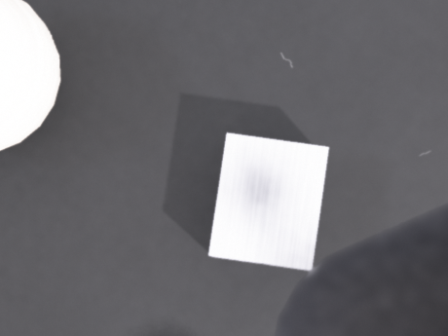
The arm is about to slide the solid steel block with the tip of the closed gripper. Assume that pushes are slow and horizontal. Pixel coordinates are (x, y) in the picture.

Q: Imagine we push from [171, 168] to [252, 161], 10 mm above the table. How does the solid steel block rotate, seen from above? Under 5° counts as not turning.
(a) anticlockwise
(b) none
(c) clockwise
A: c
